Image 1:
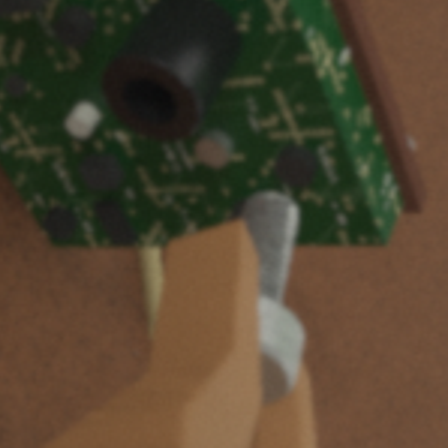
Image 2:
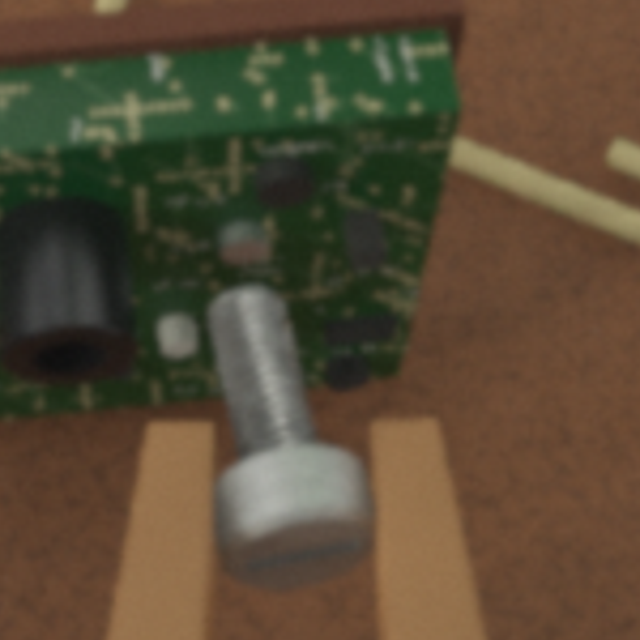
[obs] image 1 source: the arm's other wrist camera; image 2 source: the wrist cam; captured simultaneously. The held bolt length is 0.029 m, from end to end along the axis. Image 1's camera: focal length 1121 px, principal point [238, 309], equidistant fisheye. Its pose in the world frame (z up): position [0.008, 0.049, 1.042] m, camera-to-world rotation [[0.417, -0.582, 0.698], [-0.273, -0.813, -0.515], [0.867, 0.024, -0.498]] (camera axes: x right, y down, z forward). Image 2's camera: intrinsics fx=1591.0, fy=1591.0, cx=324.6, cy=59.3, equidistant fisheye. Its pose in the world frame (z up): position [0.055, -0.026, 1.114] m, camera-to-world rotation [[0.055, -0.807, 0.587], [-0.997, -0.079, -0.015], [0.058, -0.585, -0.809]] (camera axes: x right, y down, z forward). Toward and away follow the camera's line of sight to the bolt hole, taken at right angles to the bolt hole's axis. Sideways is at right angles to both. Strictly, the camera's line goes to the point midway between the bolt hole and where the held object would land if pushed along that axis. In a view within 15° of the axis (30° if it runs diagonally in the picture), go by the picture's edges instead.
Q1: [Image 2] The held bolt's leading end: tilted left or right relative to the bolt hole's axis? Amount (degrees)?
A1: 3° left

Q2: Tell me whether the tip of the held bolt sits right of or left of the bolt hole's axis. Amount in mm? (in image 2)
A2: 19 mm right

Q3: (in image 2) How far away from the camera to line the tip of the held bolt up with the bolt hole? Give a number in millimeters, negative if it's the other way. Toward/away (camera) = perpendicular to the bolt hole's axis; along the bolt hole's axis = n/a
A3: 13

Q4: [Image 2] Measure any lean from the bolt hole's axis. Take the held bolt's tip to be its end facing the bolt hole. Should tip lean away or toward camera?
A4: toward

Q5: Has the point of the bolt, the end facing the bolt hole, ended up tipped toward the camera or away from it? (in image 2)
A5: Away from it
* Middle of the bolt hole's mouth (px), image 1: [149, 101]
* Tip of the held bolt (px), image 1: [271, 211]
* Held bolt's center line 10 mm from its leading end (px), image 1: [260, 263]
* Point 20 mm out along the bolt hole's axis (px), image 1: [87, 198]
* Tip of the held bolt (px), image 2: [245, 309]
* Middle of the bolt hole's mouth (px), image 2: [69, 358]
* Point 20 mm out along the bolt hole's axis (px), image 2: [85, 528]
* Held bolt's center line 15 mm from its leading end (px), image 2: [273, 430]
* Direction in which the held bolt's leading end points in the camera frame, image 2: [-0.21, -0.69, 0.70]
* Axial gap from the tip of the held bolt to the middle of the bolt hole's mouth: 3 mm
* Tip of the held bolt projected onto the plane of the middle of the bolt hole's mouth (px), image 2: [242, 286]
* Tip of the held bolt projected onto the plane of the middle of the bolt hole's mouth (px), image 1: [278, 198]
